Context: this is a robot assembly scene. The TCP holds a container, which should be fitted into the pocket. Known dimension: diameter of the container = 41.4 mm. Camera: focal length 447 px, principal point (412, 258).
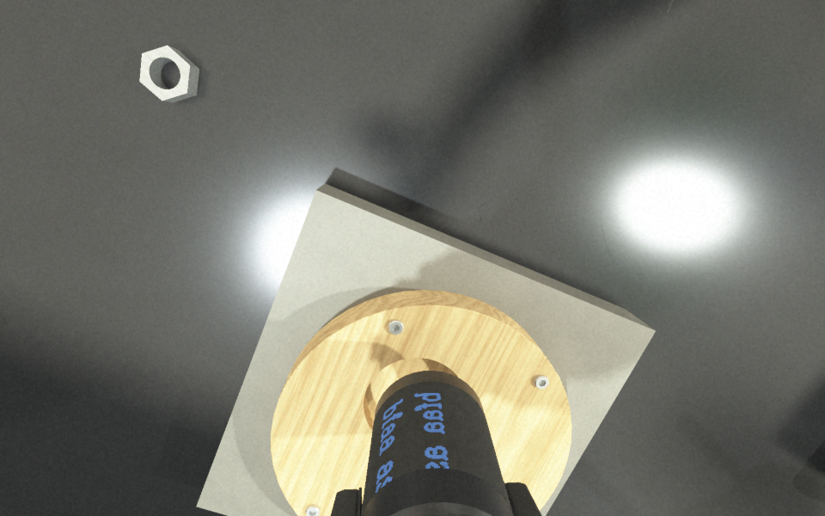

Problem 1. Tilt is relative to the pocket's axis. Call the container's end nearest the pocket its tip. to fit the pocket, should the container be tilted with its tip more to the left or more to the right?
left
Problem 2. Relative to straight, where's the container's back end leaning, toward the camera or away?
It's leaning toward the camera.
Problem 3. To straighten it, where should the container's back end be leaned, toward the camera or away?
It should be leaned away from the camera.
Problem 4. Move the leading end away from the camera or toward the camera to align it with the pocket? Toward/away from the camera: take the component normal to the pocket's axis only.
away
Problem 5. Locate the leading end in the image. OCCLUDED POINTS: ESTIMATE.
(429, 417)
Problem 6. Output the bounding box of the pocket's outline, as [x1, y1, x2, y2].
[363, 357, 466, 448]
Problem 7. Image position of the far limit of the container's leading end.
(434, 459)
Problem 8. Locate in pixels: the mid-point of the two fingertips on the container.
(431, 492)
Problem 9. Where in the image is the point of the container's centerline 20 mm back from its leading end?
(431, 452)
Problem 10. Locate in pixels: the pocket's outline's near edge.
(408, 358)
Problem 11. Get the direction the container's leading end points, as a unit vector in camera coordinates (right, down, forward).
[0.00, -0.24, 0.97]
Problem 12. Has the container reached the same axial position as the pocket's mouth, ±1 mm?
no
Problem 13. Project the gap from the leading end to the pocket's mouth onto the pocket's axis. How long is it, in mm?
20.5 mm
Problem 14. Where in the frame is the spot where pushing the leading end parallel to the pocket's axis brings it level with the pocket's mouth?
(424, 388)
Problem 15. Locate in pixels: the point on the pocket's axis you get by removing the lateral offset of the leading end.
(418, 435)
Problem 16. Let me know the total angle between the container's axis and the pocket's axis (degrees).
3°
